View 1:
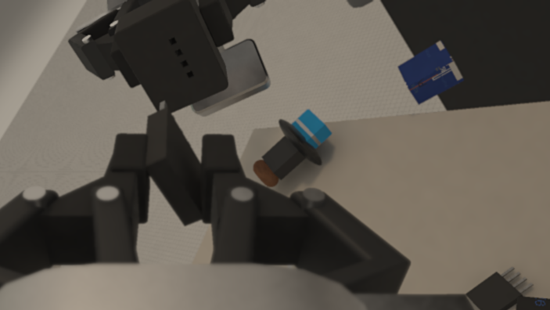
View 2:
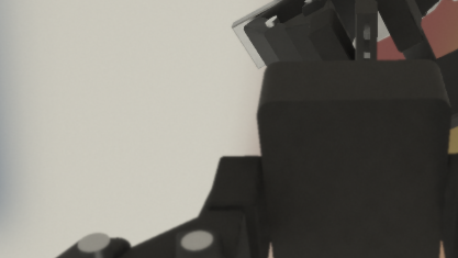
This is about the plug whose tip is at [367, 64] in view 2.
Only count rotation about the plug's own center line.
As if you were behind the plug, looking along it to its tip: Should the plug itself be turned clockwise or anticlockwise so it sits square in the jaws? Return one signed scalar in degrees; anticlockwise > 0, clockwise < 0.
-28
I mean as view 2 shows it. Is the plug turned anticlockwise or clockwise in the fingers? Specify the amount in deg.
Clockwise, 28°
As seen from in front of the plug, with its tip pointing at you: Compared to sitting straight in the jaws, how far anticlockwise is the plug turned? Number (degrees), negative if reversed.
-28
